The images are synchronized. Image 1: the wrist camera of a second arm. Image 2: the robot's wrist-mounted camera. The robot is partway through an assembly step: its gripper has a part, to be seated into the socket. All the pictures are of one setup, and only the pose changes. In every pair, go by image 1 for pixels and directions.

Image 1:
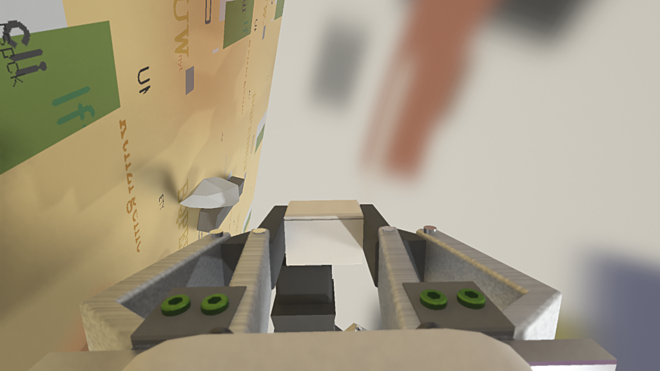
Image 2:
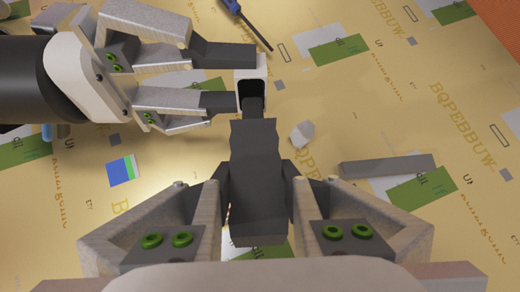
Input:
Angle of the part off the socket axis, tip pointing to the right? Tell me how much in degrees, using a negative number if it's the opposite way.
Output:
0
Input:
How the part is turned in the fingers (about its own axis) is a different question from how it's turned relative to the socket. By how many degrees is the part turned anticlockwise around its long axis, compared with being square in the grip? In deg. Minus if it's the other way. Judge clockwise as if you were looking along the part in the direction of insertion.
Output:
0
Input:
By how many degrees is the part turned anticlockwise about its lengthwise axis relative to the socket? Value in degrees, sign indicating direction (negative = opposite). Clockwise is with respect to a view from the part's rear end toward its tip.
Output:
0
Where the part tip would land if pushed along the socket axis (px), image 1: (303, 254)
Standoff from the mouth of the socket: 0.25 cm

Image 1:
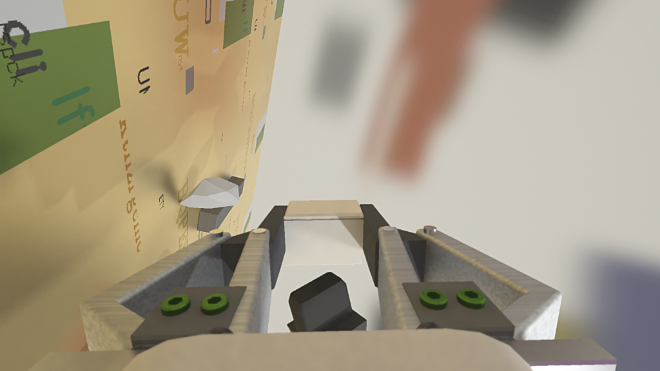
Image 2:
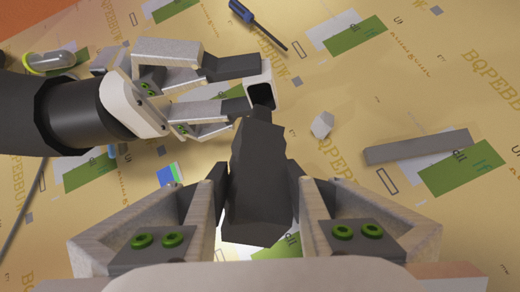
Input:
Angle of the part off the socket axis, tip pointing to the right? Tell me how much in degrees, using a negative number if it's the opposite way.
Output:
-12
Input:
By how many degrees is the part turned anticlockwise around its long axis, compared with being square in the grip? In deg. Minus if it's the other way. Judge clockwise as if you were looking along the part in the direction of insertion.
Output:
-20
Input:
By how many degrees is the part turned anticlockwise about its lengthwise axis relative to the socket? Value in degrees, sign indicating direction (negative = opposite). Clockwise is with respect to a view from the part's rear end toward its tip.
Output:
-32
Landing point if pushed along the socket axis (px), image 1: (315, 259)
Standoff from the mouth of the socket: 1.48 cm

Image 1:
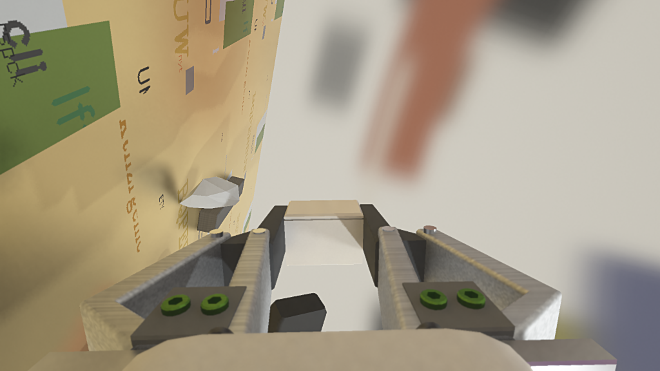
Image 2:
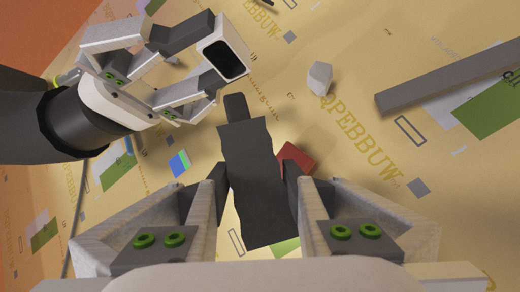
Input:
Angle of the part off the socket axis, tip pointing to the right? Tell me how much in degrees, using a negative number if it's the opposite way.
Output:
14
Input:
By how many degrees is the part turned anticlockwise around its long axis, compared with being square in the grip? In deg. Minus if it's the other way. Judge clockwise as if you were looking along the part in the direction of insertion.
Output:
-1
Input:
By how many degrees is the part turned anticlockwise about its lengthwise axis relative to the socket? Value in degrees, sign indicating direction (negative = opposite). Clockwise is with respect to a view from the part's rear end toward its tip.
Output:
-29
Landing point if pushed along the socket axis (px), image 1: (298, 256)
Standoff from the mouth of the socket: 2.75 cm

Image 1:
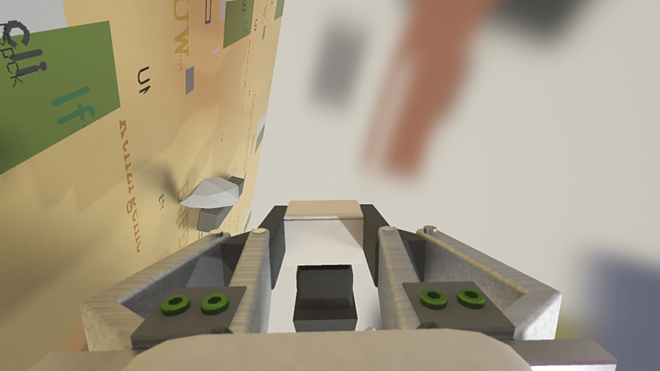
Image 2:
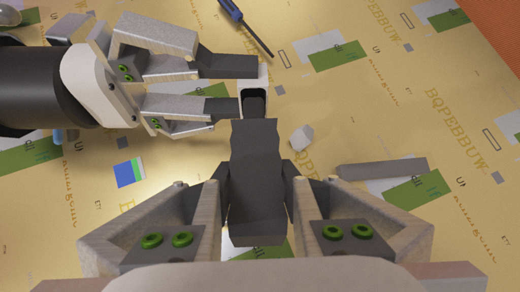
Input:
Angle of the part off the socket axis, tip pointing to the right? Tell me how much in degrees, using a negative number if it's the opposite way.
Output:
0
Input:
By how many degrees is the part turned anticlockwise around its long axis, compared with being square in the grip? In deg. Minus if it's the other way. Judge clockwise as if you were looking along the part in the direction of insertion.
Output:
0
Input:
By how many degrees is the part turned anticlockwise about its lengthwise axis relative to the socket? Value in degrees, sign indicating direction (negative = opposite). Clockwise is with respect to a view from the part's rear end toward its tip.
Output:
0
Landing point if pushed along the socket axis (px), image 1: (324, 254)
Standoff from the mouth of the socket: 0.52 cm
